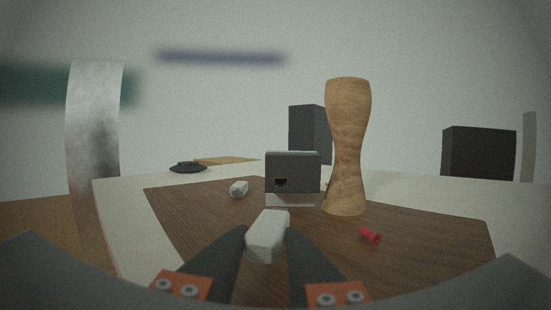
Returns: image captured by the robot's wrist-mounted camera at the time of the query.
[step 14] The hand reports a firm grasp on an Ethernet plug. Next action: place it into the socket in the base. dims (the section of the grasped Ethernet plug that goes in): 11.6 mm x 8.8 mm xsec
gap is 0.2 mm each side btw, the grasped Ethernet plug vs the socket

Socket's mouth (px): (280, 181)
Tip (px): (279, 212)
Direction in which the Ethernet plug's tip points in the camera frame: [0.18, -0.08, 0.98]
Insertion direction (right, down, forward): [0.02, -0.09, 1.00]
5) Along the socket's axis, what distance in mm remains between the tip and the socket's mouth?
Hard to tell from nearly end-on: about 42 to 62 mm. A look from the side would help.
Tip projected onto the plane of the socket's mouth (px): (279, 190)
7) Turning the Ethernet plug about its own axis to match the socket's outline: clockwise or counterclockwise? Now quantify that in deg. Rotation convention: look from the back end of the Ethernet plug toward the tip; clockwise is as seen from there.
1 degree counterclockwise
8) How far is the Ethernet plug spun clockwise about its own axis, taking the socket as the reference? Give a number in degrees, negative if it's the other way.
1
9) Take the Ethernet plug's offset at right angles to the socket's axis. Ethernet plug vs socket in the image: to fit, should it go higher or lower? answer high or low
high
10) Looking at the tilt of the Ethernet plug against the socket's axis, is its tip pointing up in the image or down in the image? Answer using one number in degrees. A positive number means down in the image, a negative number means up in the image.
0
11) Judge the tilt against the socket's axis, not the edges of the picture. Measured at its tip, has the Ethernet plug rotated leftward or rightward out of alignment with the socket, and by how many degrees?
Rightward, 10°
